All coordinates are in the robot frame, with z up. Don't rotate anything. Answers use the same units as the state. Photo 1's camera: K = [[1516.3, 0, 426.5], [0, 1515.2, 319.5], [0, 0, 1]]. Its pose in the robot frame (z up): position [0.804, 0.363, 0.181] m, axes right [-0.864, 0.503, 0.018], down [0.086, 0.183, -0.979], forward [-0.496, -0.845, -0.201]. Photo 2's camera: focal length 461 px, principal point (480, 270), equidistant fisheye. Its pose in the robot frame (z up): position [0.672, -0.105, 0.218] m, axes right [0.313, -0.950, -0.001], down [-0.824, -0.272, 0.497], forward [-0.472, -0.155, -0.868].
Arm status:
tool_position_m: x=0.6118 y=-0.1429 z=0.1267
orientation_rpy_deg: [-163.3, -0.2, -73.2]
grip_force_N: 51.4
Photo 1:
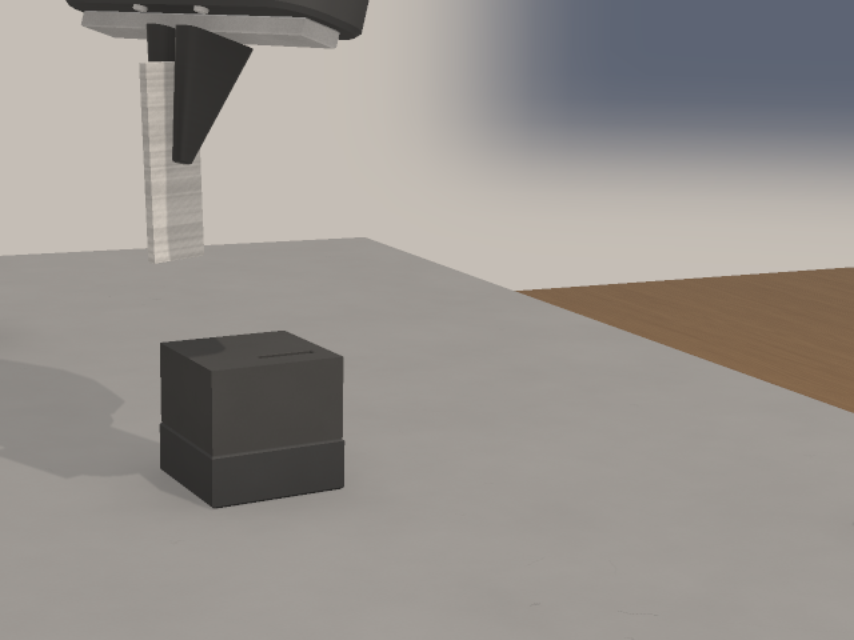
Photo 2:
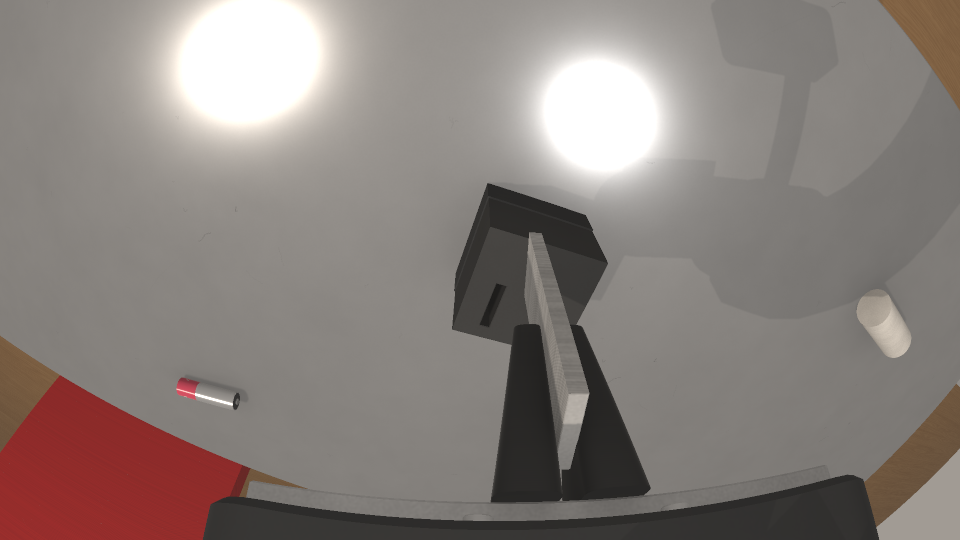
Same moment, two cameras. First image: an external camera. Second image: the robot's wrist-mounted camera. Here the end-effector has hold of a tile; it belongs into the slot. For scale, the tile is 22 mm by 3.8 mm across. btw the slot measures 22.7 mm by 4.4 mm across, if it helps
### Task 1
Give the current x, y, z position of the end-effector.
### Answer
x=0.6118 y=-0.1429 z=0.1267
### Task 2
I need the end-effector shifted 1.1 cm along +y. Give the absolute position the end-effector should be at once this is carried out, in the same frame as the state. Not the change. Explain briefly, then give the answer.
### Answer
Now at x=0.6118 y=-0.1429 z=0.1267
Move by x=0.0000 y=0.0110 z=0.0000
x: 0.6118 + 0.0000 = 0.6118
y: -0.1429 + 0.0110 = -0.1319
z: 0.1267 + 0.0000 = 0.1267
Answer: x=0.6118 y=-0.1319 z=0.1267
